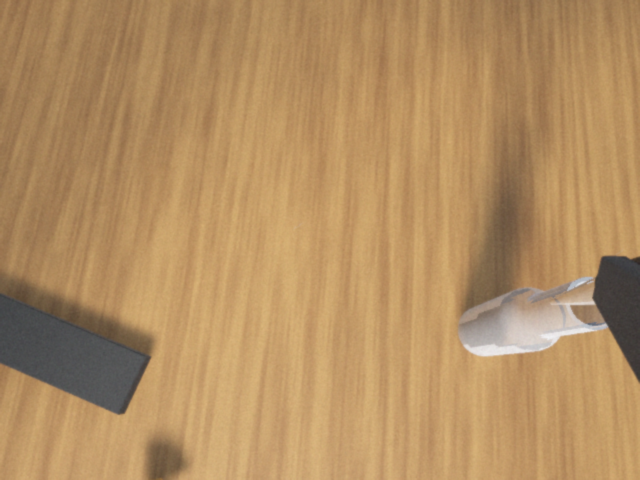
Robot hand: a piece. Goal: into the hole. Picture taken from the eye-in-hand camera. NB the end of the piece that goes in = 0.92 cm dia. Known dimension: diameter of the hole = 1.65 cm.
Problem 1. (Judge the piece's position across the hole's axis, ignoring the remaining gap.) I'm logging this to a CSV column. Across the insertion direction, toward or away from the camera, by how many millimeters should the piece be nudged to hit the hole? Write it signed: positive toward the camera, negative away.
-19
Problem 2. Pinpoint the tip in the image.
[552, 301]
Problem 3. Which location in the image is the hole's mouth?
[592, 303]
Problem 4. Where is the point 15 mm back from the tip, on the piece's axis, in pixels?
[573, 296]
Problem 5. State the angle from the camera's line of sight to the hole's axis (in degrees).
30 degrees
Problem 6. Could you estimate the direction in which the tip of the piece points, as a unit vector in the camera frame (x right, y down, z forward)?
[0.00, 0.23, 0.97]
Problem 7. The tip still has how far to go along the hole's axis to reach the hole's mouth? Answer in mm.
10 mm
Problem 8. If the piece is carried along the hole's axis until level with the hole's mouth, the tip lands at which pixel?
[539, 305]
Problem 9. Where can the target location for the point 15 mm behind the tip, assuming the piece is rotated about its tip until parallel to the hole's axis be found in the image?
[573, 295]
